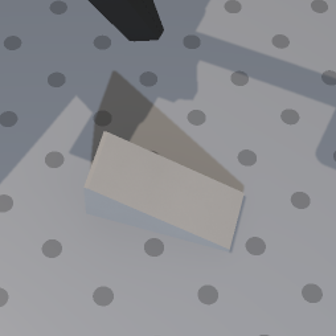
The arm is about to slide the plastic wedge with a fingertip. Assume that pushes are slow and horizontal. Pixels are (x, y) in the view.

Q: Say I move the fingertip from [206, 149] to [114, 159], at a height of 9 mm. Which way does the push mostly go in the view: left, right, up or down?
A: left

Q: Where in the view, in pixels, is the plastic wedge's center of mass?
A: [147, 190]

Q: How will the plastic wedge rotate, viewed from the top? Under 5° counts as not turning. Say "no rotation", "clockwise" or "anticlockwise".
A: anticlockwise
